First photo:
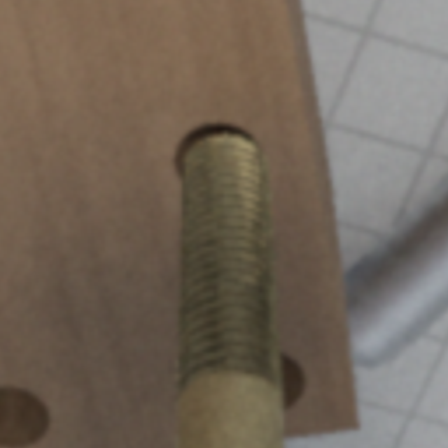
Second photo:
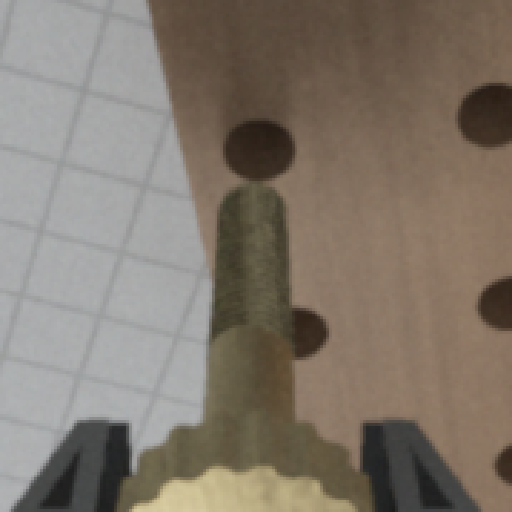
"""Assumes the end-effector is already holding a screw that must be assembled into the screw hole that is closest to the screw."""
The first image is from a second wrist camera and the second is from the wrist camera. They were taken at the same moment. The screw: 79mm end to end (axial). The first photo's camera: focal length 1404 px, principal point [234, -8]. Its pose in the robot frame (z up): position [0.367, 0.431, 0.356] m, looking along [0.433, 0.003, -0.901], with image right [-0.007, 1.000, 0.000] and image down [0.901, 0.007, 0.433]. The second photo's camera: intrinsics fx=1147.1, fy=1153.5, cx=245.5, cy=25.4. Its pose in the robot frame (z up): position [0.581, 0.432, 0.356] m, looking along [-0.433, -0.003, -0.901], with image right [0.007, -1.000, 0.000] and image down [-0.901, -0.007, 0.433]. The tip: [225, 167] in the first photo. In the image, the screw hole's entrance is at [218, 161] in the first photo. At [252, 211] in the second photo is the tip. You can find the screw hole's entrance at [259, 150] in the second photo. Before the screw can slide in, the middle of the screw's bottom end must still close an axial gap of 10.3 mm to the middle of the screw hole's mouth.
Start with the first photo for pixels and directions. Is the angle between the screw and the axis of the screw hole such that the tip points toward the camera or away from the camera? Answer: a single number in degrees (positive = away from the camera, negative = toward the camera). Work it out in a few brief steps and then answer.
Tip at [225, 167]
30 mm back along its center line: [228, 332]
If it were straight, that would be at [224, 310]
The difference has a component of 23.2 px away from the camera
At about 6.96 px/mm, that's 23.2 / 6.96 = 3.3 mm
Its rear end leans asin(3.3 / 30) = 6° that way, so its tip points toward the camera
=> -6
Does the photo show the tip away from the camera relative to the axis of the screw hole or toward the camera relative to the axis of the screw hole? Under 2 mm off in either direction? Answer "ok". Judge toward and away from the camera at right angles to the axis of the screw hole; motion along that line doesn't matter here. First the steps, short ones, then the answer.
The first photo: tip at [225, 167], screw hole at [218, 161]
The second photo: tip at [252, 211], screw hole at [259, 150]
Let g be the gap along the axis, d the offset away from the first photo's camera, and s the offset to the right in the first photo
s ≈ 1.0 mm
In the first photo it looks 0.9 mm out along the axis: 0.54 g + 0.84 d = 0.9
In the second photo it looks 10.1 mm out along the axis: 0.53 g - 0.85 d - 0.03 s = 10.1
Solving: g = 10.3 mm, d = -5.5 mm
=> Toward
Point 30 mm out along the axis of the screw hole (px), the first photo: [215, 293]
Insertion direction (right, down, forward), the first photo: [0.00, -0.43, 0.90]
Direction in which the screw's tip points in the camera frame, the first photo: [-0.02, -0.53, 0.85]
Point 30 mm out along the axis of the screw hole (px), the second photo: [261, 257]
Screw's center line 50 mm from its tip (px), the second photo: [249, 402]
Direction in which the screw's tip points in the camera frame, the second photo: [0.02, -0.33, 0.94]
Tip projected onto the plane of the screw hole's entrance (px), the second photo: [252, 177]
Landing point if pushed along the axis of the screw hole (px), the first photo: [226, 127]
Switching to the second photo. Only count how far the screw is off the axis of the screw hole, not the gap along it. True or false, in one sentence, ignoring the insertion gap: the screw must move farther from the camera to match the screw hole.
False, it must not move farther from the camera.
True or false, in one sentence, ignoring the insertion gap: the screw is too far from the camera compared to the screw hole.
True, it is too far from the camera.
